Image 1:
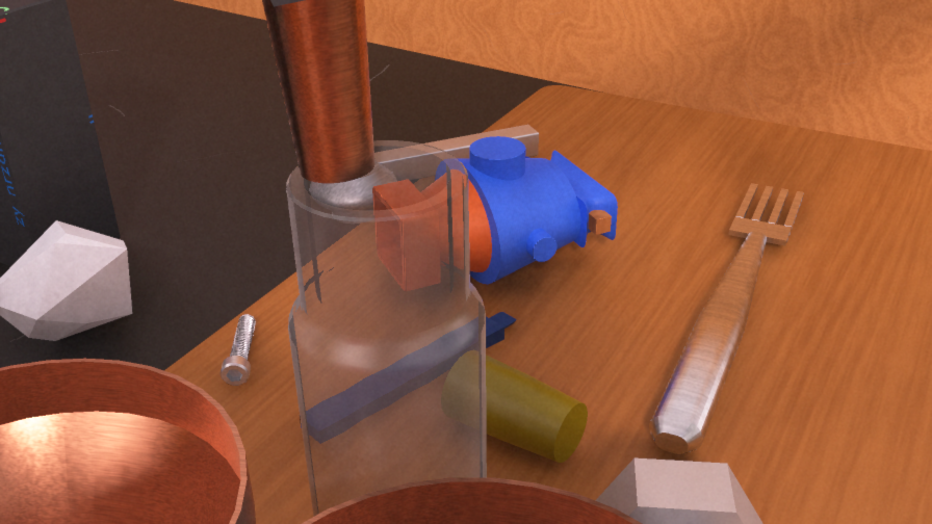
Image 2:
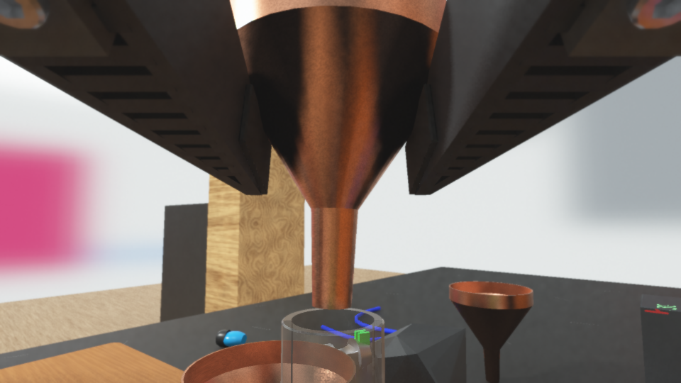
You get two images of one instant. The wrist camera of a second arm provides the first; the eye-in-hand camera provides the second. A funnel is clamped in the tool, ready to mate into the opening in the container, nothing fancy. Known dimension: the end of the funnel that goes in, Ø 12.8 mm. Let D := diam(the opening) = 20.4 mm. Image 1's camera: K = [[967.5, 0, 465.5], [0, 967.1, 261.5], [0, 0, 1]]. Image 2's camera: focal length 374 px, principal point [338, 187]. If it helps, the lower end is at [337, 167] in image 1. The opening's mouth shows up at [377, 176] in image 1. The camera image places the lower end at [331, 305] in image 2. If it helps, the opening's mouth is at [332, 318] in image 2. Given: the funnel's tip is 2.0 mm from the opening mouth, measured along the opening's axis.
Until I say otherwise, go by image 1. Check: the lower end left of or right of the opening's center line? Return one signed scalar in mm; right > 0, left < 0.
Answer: -5
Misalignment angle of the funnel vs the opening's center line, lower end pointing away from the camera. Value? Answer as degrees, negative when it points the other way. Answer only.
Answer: -2
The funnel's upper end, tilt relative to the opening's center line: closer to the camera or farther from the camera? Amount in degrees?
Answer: Farther, 2°
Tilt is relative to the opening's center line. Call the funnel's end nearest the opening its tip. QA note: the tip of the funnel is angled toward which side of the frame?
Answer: Right
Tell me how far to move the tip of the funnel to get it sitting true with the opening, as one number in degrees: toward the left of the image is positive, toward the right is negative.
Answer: 3°
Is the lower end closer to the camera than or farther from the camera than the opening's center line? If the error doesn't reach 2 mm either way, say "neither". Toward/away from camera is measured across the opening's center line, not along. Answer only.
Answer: neither
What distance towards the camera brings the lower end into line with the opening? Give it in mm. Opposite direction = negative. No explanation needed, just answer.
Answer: 0
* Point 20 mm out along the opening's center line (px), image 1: [367, 34]
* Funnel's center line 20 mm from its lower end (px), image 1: [317, 22]
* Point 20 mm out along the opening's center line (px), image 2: [333, 237]
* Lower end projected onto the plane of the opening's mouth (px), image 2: [331, 313]
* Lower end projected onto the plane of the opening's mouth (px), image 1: [338, 180]
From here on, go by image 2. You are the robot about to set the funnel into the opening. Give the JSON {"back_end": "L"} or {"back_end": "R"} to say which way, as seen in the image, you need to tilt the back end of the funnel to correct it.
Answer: {"back_end": "L"}
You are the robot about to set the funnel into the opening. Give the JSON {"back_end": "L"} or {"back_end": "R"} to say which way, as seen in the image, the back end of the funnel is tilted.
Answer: {"back_end": "R"}
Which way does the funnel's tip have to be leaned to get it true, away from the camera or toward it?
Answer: Away
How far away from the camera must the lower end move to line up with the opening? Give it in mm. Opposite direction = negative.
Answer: -5
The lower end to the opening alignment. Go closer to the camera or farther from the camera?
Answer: Closer
